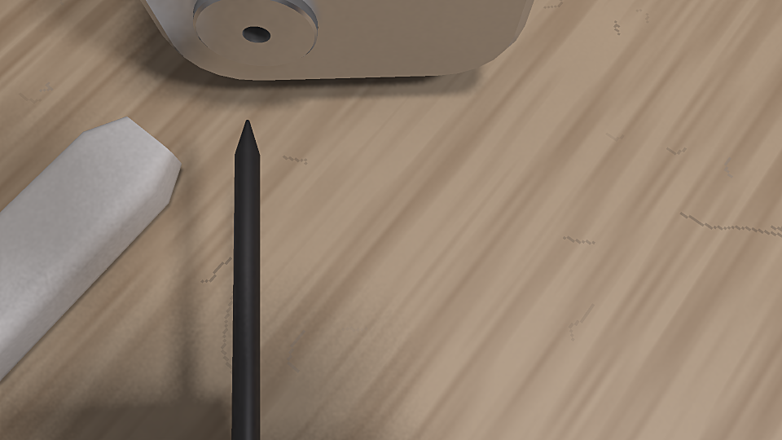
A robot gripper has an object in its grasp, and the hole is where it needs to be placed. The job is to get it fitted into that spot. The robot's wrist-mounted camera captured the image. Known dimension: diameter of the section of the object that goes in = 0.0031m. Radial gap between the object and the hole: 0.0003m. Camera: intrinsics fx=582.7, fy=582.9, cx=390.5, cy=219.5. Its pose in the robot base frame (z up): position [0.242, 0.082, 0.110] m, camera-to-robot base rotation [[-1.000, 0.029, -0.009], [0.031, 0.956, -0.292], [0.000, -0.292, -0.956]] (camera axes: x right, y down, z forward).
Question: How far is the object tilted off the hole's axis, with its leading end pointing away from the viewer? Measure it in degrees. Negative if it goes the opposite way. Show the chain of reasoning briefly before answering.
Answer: If it were straight, the object would be seen about 64° from end-on
It's seen about 66° from end-on
Its tail end leans 66 - 64 = 2° away from the viewer, so its leading end points toward the viewer
Final answer: -2

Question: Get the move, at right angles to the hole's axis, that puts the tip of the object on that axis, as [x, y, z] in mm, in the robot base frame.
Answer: [-0.5, 0.0, -0.6]

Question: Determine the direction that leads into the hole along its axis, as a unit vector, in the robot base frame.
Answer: [0.00, -1.00, 0.00]

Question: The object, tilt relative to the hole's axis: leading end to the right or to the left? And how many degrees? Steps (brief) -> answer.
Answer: Leading end at [247, 120]
30 mm back along its center line: [246, 366]
If it were straight, that would be at [236, 366]
The difference has a component of 9.8 px to the right
At about 9.21 px/mm, that's 9.8 / 9.21 = 1.1 mm
Its tail end leans asin(1.1 / 30) = 2° that way, so its leading end points to the left
Final answer: left, 2°

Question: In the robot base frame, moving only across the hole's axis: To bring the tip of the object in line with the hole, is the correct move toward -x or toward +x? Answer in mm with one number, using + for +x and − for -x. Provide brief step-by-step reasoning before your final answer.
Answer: Move to the right ≈ 0.6 mm, along [-0.97, 0.00, -0.24]
Move away from the viewer ≈ 0.4 mm, along [0.24, 0.00, -0.97]
x: 0.6 × -0.97 + 0.4 × 0.24 = -0.5 mm
Final answer: -0.5

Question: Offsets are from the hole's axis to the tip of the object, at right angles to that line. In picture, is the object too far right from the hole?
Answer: No
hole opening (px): [256, 34]
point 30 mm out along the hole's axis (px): [247, 253]
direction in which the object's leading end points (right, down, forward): [-0.06, -0.97, 0.25]
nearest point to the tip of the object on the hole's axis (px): [252, 122]
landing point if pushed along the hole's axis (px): [251, 32]
